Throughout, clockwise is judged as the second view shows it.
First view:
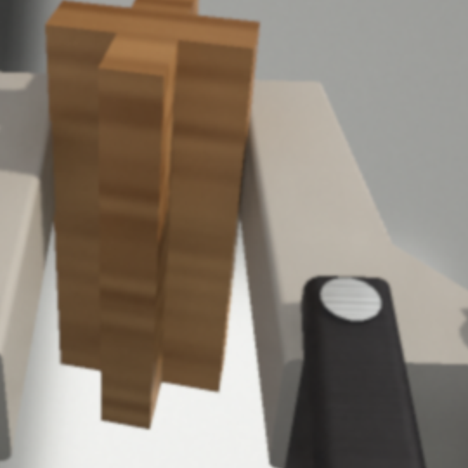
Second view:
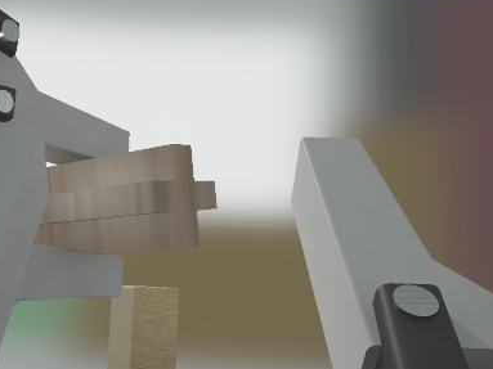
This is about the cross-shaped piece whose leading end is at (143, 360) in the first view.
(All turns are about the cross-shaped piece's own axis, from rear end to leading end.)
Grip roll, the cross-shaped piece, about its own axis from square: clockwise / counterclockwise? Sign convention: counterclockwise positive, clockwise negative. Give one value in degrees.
11

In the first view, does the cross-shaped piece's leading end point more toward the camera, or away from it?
Away

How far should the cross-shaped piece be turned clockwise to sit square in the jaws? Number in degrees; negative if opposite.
11
